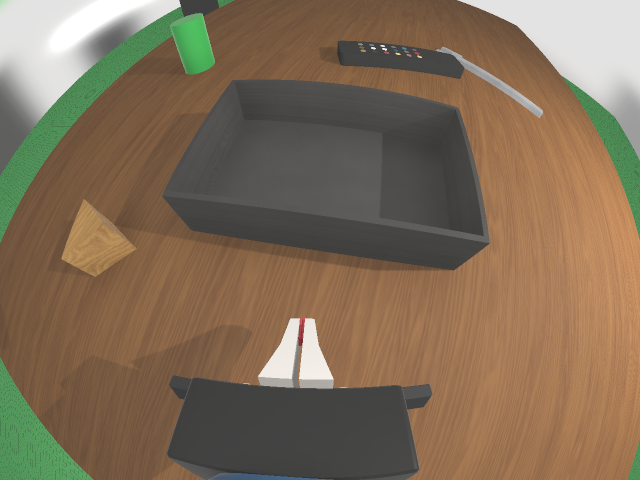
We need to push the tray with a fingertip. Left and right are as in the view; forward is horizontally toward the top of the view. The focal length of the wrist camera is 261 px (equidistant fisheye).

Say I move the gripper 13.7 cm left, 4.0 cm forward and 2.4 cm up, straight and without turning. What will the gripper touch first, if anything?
Nothing

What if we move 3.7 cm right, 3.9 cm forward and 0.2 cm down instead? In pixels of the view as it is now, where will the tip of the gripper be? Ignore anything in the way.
(368, 253)
